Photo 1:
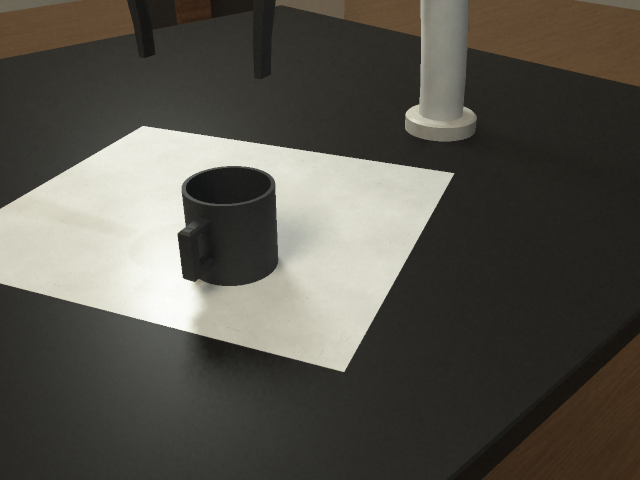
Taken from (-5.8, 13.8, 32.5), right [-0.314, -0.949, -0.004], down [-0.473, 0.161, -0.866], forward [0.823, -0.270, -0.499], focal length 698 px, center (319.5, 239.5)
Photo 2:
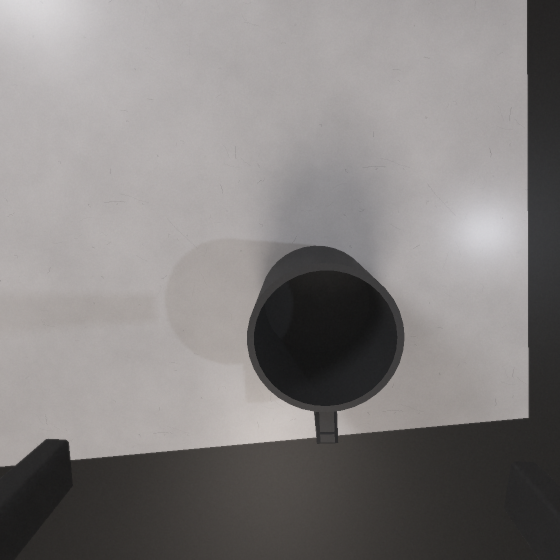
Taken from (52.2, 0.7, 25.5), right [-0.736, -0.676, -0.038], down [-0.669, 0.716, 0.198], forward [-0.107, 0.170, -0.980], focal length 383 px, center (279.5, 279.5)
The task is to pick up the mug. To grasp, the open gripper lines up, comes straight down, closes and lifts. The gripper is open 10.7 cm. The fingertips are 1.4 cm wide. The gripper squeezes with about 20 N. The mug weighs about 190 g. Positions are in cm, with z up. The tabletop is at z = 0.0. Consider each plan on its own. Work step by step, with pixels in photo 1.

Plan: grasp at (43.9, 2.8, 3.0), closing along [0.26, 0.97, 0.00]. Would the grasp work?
Open fingertips: (195, 245) and (323, 241)
Their height above the table: 3.0 cm
Way in: a finger hits the mug at (191, 196).
Answer: No.

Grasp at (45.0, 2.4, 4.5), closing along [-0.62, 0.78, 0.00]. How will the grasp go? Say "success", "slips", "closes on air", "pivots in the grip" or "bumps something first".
Open fingertips: (219, 247) and (297, 197)
Their height above the table: 4.5 cm
Way in: clear.
The fingers overlap it by 3.0 cm from their tips.
They meet a corner or a slope.
That's too steep for friction to hold.
Answer: slips

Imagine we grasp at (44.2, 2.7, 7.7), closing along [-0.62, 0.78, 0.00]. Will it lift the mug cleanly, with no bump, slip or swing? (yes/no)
Open fingertips: (213, 217) and (295, 168)
Their height above the table: 7.7 cm
Way in: clear.
Between the pads: nothing. They close 0.2 cm short of it.
Answer: no

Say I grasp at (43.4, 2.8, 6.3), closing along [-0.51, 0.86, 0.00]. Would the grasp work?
Open fingertips: (209, 236) and (304, 189)
Their height above the table: 6.3 cm
Way in: clear.
The fingers overlap it by 1.3 cm from their tips.
They only catch its edge, so the first finger pushes it aside.
Answer: No.
